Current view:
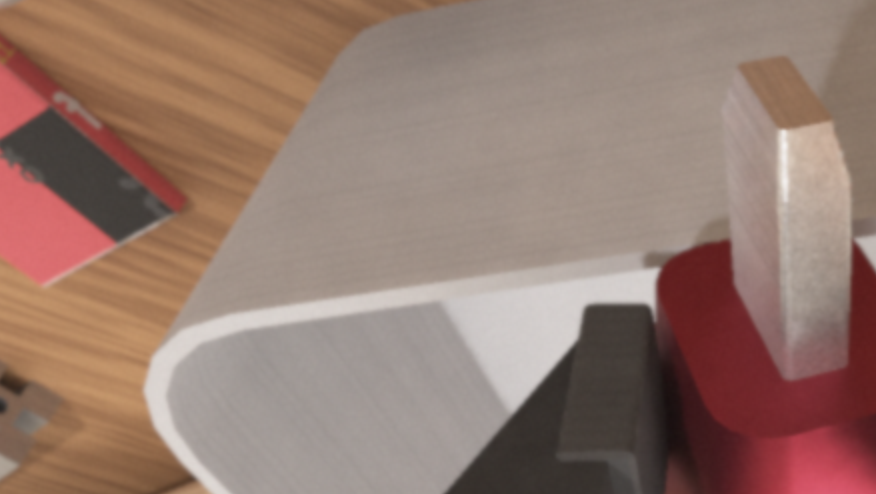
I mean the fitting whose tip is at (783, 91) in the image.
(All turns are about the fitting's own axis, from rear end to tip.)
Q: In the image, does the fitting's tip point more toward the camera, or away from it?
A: Toward
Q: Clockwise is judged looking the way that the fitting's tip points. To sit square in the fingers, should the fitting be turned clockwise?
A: No
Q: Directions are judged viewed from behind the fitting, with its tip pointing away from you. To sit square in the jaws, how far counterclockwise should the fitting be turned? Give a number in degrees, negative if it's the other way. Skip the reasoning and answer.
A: 19
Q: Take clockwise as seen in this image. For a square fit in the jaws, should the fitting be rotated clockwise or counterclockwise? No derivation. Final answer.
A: Clockwise
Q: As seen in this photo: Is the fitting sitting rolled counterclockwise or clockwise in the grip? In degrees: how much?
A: Counterclockwise, 19 degrees
